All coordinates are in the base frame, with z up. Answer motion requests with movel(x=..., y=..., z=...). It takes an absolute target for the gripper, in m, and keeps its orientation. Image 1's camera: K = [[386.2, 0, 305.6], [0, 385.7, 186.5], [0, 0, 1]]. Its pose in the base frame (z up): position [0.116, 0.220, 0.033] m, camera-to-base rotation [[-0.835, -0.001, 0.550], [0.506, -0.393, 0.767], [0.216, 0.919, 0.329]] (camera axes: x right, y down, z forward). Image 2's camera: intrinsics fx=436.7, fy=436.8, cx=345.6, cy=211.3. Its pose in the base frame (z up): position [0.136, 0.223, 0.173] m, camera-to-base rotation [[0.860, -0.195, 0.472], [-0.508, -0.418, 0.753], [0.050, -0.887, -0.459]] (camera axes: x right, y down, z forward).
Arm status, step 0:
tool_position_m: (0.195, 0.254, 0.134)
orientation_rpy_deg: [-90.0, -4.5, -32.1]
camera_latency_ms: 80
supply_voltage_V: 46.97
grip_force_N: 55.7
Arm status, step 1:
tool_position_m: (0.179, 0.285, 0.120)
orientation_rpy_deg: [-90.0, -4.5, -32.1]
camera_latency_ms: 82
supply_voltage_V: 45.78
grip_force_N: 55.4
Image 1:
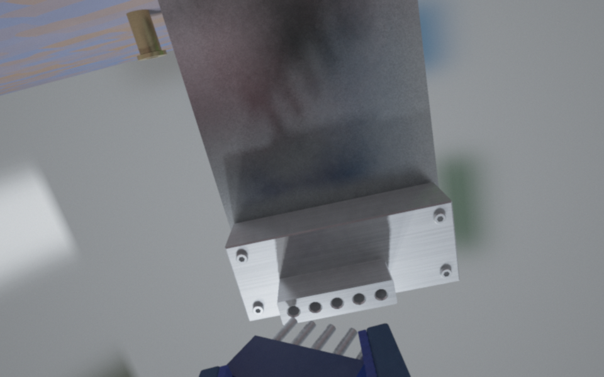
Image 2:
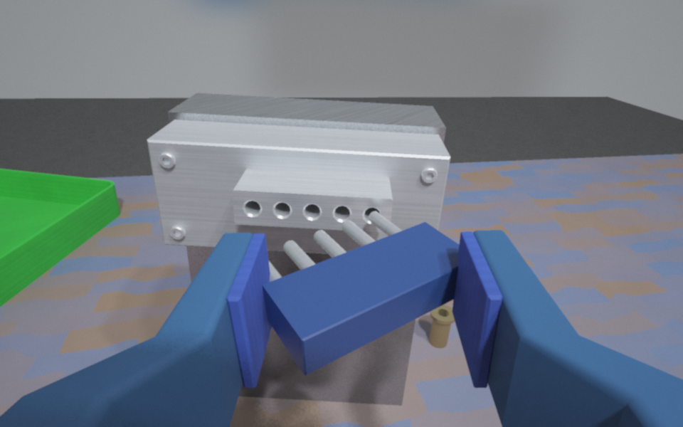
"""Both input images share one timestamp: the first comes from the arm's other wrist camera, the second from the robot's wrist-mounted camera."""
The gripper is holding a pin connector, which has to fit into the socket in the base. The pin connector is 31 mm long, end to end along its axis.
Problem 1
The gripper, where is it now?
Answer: (0.179, 0.285, 0.120)
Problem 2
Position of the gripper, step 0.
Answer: (0.195, 0.254, 0.134)
